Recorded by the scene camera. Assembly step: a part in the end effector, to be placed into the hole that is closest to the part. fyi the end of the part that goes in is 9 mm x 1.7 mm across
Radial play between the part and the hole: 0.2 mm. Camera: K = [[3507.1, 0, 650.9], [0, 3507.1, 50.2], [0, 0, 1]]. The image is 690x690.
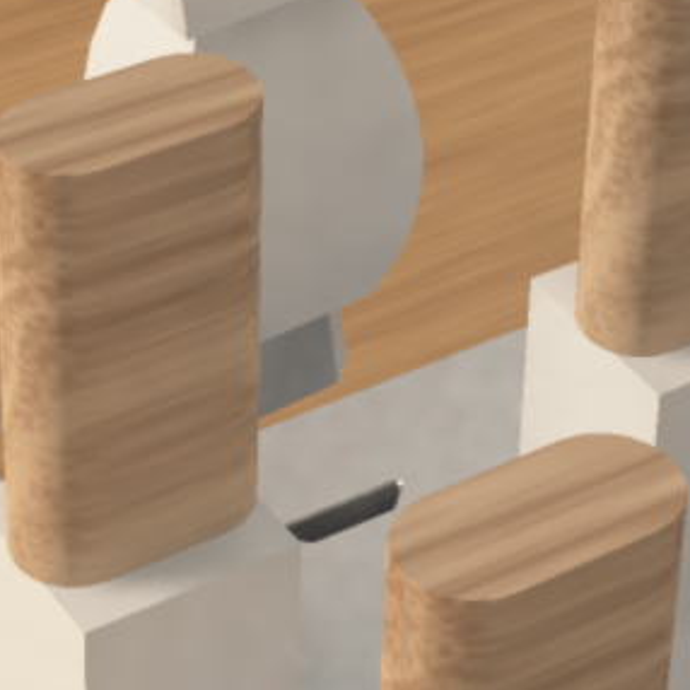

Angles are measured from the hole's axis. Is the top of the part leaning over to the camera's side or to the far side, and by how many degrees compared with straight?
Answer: To the far side, 2.9 degrees.

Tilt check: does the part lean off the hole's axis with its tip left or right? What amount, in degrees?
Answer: right, 7.6°

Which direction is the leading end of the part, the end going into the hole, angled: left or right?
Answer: right

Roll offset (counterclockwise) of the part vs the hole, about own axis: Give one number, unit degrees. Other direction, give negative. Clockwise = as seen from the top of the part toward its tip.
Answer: -1.1

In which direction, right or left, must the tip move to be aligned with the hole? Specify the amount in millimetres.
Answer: right, 3.5 mm

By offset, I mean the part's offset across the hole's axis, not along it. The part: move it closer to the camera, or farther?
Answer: Farther

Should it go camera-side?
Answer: No.
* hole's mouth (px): (344, 515)
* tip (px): (290, 395)
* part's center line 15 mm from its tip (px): (261, 190)
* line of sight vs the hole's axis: 49.1°
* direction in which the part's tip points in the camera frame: [0.06, 0.86, 0.51]
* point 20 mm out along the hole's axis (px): (352, 266)
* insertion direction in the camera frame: [-0.07, 0.83, 0.55]

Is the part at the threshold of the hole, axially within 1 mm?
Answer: no
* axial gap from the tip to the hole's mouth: 13.3 mm
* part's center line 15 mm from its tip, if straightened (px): (294, 196)
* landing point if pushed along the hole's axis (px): (287, 559)
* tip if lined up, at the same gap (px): (349, 352)
